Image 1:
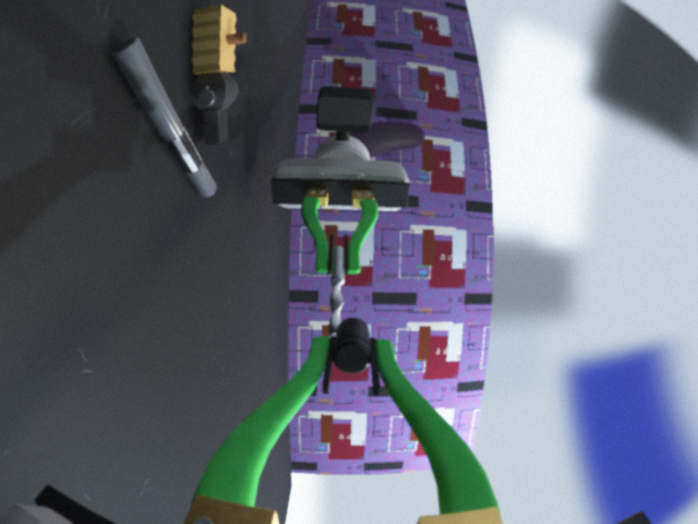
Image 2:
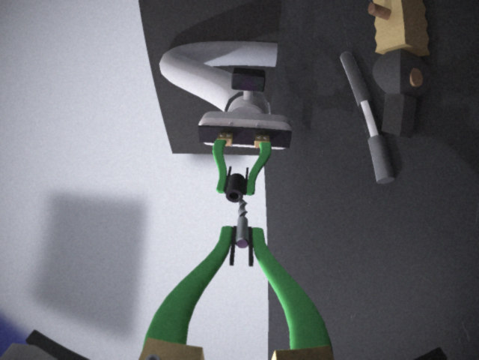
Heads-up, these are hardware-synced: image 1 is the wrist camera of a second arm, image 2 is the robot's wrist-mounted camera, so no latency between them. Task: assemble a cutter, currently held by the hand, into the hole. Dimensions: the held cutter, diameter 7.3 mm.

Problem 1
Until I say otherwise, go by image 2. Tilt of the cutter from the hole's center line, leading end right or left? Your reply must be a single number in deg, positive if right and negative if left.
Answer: -1
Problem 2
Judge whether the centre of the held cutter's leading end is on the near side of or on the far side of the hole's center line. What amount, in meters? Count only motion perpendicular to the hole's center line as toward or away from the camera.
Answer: 0.002 m to the far side
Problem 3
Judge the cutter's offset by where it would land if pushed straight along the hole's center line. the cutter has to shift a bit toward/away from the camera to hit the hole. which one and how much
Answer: toward, 2 mm
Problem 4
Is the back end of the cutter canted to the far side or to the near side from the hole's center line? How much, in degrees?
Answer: 24° to the near side
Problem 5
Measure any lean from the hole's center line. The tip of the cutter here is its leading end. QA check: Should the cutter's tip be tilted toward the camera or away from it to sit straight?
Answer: The tip should be tilted 24° toward the camera.
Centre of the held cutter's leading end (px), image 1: [335, 335]
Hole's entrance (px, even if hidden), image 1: [352, 332]
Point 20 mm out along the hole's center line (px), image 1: [353, 315]
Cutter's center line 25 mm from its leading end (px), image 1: [336, 297]
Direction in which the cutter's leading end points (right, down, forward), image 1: [0.01, 0.61, -0.80]
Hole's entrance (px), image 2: [234, 196]
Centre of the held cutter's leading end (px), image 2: [243, 201]
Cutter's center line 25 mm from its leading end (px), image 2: [242, 213]
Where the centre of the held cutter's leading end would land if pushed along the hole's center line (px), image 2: [243, 199]
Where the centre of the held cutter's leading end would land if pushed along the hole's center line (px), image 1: [335, 337]
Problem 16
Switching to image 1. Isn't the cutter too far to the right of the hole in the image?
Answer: No
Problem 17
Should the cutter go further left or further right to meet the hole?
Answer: right
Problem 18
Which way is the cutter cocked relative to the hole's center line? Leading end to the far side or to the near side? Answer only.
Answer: Far side
